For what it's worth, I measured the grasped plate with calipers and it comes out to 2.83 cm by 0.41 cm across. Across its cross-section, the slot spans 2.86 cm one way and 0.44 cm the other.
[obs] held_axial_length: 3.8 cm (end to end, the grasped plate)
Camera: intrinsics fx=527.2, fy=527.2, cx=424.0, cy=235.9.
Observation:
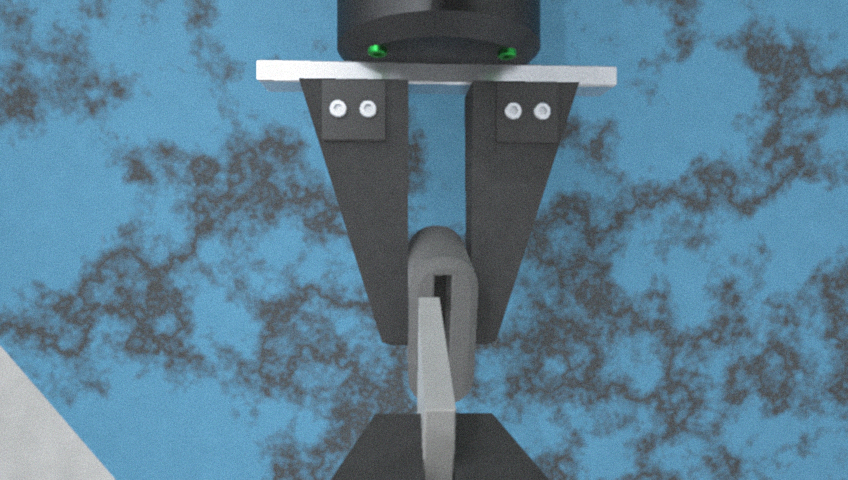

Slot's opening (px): (441, 328)
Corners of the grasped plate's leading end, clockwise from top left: (418, 297), (439, 297), (436, 420), (417, 420)
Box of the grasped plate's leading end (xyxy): [417, 297, 439, 420]
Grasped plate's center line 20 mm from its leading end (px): (432, 420)
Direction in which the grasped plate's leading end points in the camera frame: [-0.03, -0.28, 0.96]
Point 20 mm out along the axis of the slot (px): (449, 369)
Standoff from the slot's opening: 26.1 mm
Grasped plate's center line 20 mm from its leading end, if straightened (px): (434, 421)
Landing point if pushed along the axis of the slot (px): (422, 307)

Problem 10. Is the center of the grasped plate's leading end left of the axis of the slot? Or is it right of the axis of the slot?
Left

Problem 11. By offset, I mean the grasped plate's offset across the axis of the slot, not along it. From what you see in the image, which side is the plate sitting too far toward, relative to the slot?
The left

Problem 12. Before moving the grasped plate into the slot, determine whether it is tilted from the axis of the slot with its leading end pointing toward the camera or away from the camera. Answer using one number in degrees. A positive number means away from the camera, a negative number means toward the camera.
+1.0

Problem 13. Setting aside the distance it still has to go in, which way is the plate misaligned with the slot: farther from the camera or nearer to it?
Nearer

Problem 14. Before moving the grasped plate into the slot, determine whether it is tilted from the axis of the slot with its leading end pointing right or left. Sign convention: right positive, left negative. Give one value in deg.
+0.9

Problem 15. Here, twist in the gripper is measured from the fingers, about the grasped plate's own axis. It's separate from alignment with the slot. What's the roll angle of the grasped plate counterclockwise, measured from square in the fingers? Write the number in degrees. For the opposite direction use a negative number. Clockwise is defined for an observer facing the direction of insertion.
0.0
